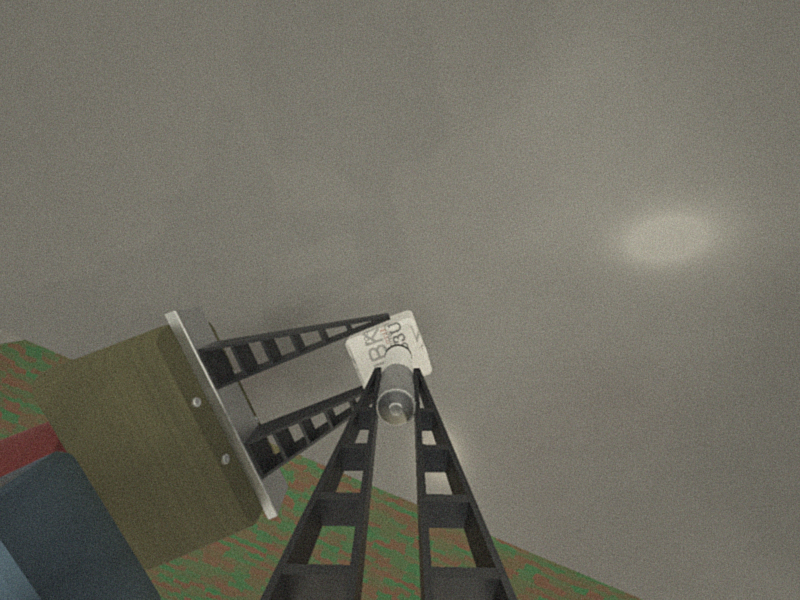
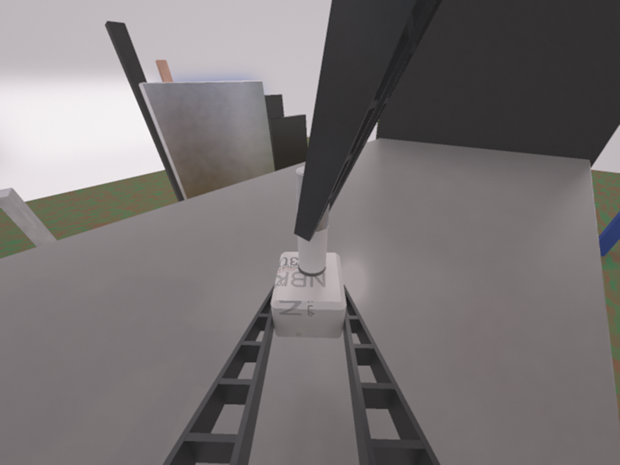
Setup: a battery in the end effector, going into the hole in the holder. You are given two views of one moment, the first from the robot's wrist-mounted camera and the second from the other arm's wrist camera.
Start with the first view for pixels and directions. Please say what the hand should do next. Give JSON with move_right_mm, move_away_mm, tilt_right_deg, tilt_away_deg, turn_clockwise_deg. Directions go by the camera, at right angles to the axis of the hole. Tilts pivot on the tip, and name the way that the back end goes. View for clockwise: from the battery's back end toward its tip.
{"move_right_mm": -0.1, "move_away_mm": -0.1, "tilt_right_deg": 0, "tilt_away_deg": 0, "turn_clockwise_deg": 0}
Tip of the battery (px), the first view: (398, 358)
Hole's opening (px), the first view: (398, 357)
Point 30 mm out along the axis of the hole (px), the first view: (397, 381)
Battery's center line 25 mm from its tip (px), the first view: (397, 378)
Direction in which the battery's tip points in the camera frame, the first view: [0.01, -0.15, 0.99]
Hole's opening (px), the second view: (311, 266)
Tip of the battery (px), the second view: (312, 264)
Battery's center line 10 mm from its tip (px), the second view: (312, 249)
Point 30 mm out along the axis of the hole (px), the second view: (312, 217)
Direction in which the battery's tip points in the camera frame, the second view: [-0.01, 0.83, 0.55]
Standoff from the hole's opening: 1.7 mm
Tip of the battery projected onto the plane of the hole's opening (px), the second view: (312, 266)
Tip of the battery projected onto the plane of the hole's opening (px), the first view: (398, 357)
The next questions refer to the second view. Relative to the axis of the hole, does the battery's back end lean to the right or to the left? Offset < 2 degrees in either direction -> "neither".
neither
